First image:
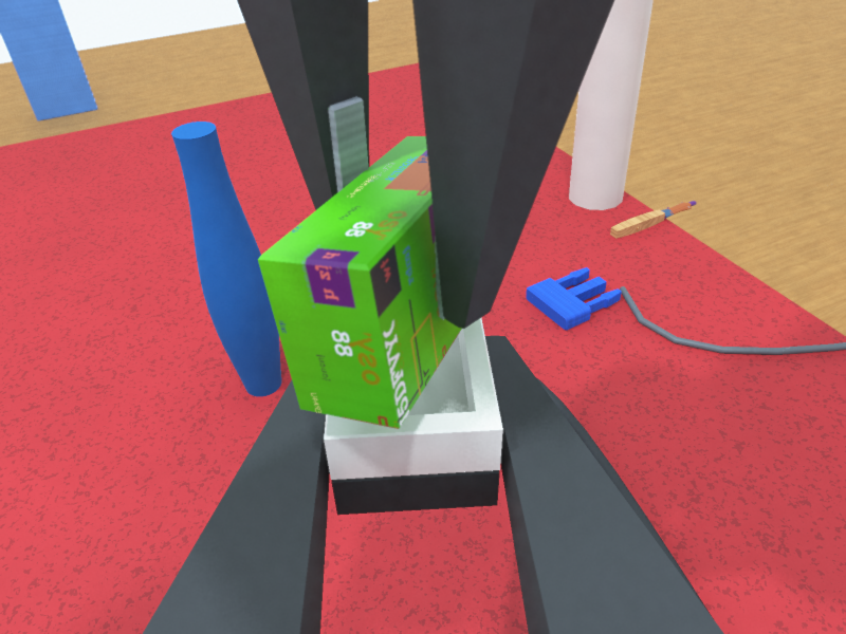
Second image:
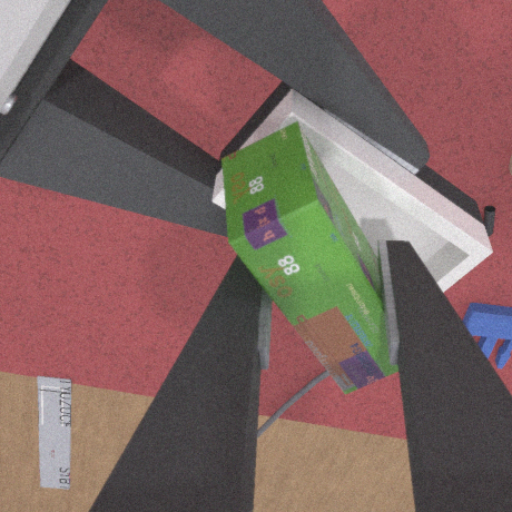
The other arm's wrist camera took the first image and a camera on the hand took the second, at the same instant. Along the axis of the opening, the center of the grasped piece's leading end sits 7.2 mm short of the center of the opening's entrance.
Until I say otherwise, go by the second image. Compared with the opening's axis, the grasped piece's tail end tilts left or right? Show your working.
Leading end at (312, 221)
30 mm back along its center line: (333, 309)
If it were straight, that would be at (313, 311)
The difference has a component of 20.4 px right
At about 4.84 px/mm, that's 20.4 / 4.84 = 4.2 mm
Its tail end leans asin(4.2 / 30) = 8° that way, so its leading end points left
Answer: Right
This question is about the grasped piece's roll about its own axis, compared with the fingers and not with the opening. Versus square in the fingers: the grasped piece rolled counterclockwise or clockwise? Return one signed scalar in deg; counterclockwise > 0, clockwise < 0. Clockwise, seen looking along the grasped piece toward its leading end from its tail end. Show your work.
Across its leading end, its midline runs from (280, 236) to (344, 205)
Square in the fingers, that would run from (276, 225) to (348, 217)
So it's rolled about 24° counterclockwise
Answer: +24
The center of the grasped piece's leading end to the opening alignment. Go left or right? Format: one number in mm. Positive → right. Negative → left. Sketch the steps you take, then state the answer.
Leading end at (312, 221), opening at (357, 228)
Gap along the axis ≈ 7.2 mm
Pushed straight in, it lands at (312, 203)
Its miss has a component of 43.9 px left
Scale that way ≈ 3.96 px/mm
Offset = 43.9 / 3.96 = 11.1 mm
Answer: +11.1
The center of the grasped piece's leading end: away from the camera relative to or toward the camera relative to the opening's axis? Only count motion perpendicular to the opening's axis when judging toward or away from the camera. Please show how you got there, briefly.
The second image: leading end at (312, 221), opening at (357, 228)
The first image: leading end at (413, 332), opening at (407, 316)
Let g be the gap along the axis, d the offset away from the second image's camera, and s the offset to the right in the second image
s ≈ -11.1 mm
In the second image it looks -2.7 mm out along the axis: 0.63 g + 0.78 d + 0.04 s = -2.7
In the first image it looks 1.0 mm across the axis (right is positive): 0.74 d - 0.67 s = 1.0
Solving: g = 7.2 mm, d = -8.7 mm
Answer: Toward
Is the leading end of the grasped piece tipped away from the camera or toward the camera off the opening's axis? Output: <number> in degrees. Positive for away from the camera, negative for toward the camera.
0
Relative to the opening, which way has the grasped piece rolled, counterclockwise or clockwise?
Clockwise
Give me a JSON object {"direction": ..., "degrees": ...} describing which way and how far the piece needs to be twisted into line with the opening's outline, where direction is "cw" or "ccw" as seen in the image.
{"direction": "ccw", "degrees": 25}
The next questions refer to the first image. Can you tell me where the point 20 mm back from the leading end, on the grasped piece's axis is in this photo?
(399, 240)
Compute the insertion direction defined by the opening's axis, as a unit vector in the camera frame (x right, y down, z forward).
[0.03, 0.78, 0.62]
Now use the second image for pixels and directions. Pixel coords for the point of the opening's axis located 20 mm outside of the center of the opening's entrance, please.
(362, 282)
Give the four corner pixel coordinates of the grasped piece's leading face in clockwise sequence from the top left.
(225, 158), (295, 122), (385, 274), (325, 302)
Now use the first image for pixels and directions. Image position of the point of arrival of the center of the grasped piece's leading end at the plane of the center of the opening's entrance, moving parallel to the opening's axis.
(414, 359)
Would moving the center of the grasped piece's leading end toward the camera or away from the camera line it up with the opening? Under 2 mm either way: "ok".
Away
